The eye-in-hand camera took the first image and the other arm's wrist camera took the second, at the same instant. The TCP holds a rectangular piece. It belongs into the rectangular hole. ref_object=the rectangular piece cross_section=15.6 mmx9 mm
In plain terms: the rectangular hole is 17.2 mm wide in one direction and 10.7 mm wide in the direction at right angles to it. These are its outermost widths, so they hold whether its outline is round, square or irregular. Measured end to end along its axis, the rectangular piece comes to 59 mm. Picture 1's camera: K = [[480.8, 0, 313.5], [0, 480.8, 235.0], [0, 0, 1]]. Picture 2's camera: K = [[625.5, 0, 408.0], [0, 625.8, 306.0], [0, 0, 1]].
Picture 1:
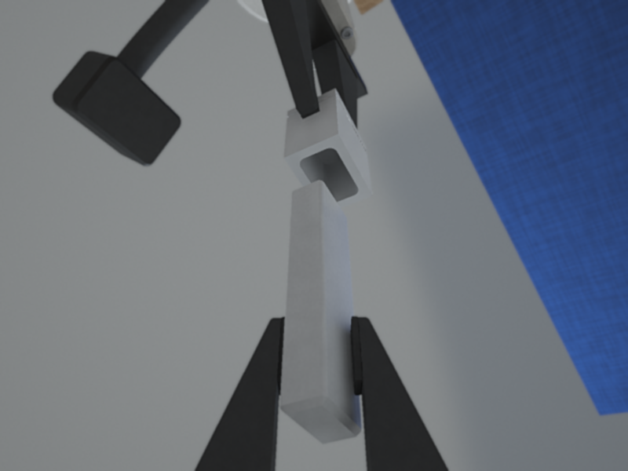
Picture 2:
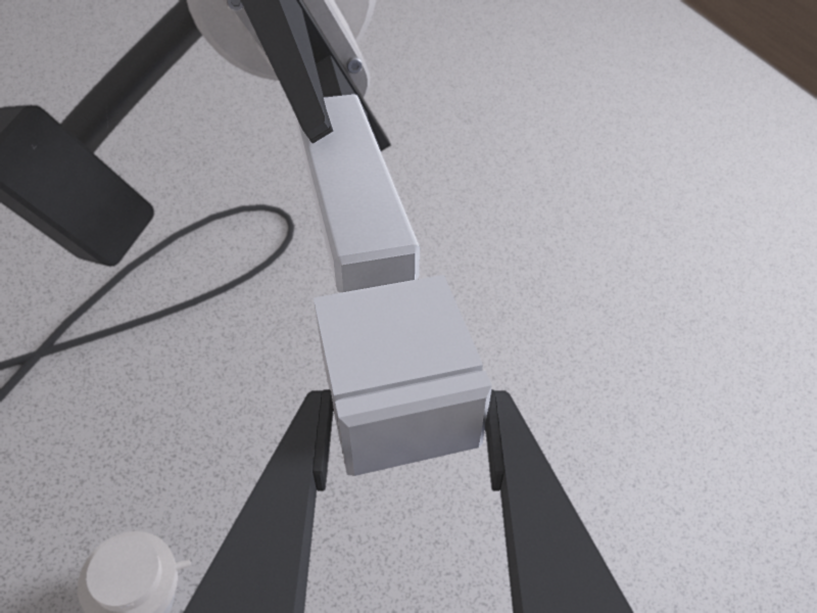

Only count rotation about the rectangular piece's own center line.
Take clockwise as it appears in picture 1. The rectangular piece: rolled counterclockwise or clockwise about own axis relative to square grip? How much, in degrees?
Counterclockwise, 27°
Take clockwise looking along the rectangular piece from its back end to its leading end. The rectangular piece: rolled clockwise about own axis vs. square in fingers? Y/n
No
